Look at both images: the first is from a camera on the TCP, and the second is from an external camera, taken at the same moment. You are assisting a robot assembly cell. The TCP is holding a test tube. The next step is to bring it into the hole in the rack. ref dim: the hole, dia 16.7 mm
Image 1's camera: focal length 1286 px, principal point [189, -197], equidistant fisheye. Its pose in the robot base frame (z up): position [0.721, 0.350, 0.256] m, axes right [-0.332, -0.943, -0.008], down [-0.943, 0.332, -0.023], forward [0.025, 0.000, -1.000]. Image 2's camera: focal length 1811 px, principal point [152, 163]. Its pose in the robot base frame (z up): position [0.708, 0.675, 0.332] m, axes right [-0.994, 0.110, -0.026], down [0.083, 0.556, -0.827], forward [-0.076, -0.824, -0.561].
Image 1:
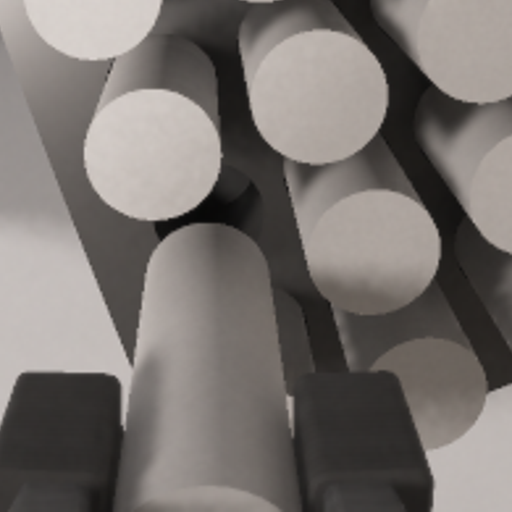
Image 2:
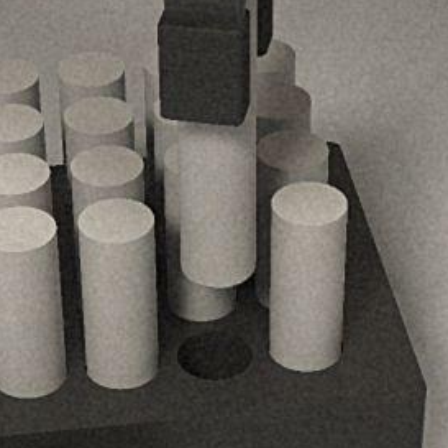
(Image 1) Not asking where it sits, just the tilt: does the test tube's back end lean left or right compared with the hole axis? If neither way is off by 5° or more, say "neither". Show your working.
Tip at [207, 277]
50 mm back along its center line: [207, 452]
If it were straight, that would be at [210, 452]
The difference has a component of 3.3 px left
At about 10.72 px/mm, that's 3.3 / 10.72 = 0.3 mm
Its back end leans asin(0.3 / 50) = 0° that way
Final answer: neither
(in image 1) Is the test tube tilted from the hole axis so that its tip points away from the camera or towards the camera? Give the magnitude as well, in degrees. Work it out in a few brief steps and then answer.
If it were straight, the test tube would be seen about 20° from end-on
It's seen about 20° from end-on
Its back end leans 20 - 20 = 0°
Final answer: 0°
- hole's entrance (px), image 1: [208, 215]
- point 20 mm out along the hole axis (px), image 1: [209, 258]
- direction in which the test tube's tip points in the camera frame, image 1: [0.01, 0.02, 1.00]
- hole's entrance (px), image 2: [214, 355]
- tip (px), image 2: [218, 267]
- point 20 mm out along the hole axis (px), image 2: [213, 284]
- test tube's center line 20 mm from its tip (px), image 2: [217, 191]
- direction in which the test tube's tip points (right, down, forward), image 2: [0.03, 0.82, 0.57]
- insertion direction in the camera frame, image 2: [0.03, 0.83, 0.56]
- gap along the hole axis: 24.8 mm
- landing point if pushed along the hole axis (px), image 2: [218, 356]
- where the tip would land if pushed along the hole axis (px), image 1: [206, 222]
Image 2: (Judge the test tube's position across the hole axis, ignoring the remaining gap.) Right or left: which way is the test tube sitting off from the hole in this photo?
right
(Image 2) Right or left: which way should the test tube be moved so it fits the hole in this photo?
left
